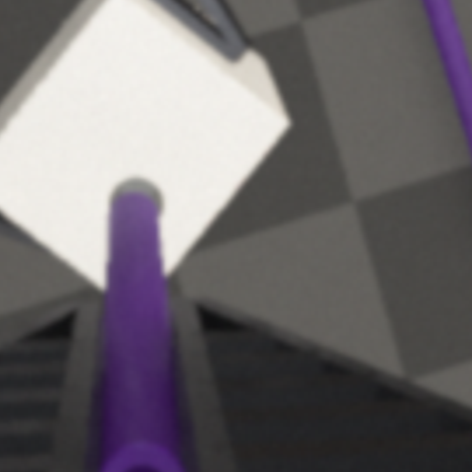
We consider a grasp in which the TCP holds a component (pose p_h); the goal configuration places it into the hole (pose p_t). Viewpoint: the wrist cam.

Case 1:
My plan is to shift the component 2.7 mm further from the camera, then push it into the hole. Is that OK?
Yes. It's already straight, so go ahead.
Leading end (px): (133, 217)
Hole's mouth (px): (136, 204)
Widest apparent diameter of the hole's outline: 56 px
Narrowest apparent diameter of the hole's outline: 55 px
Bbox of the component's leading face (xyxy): [107, 191, 159, 243]
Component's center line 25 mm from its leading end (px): (135, 284)
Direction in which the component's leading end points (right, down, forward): [-0.05, -0.05, 1.00]
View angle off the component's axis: 16°
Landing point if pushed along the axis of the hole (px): (135, 184)
